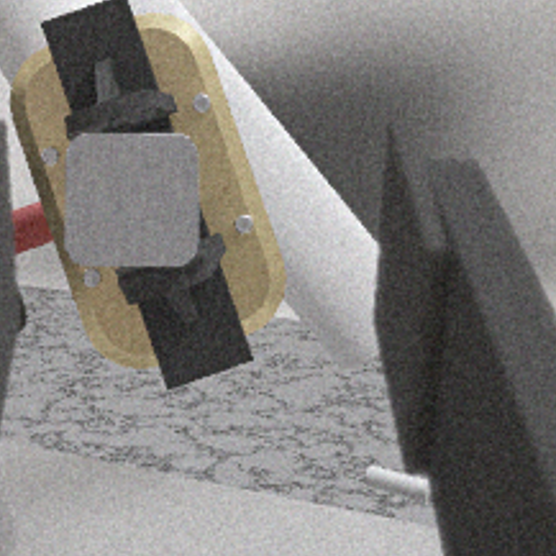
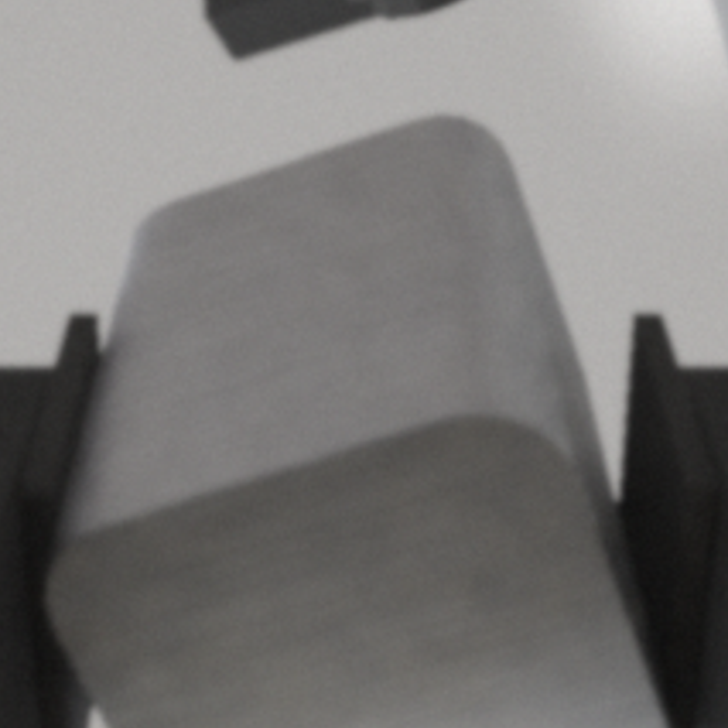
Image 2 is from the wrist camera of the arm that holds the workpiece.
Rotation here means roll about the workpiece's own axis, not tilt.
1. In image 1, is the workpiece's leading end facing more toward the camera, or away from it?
Toward

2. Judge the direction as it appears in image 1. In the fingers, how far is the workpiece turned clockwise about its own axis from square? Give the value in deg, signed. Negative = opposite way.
+20
